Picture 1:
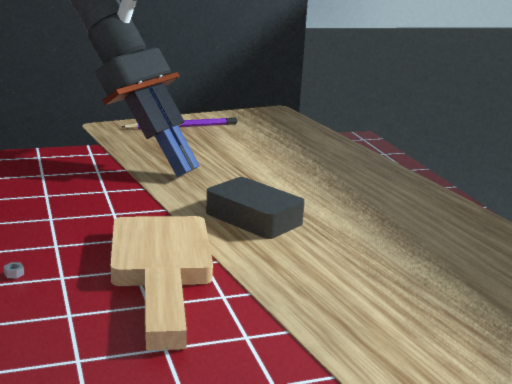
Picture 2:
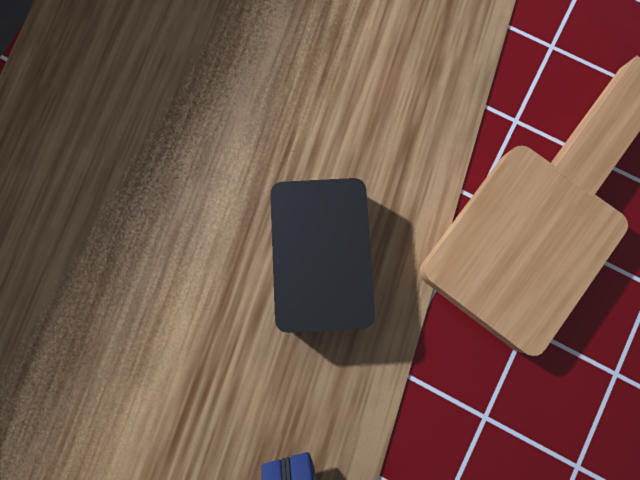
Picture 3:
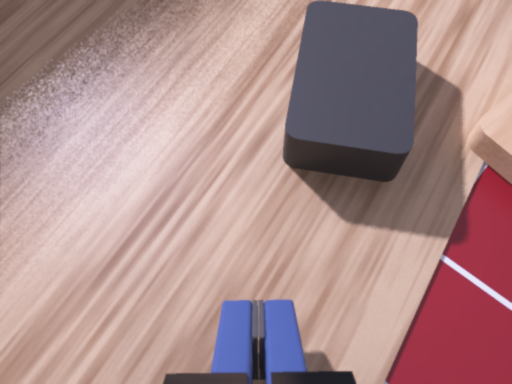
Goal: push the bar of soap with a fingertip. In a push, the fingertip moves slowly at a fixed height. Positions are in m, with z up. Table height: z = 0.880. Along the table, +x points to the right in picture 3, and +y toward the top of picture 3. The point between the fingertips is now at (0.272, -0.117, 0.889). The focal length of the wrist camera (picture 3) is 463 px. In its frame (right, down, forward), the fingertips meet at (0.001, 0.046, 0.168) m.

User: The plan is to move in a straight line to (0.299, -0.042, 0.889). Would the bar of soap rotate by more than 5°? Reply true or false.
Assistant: false

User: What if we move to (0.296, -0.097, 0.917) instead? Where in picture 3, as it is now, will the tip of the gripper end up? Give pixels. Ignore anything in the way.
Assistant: (333, 238)

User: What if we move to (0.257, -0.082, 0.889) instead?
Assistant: (221, 229)

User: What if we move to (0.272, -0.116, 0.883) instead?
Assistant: (258, 318)
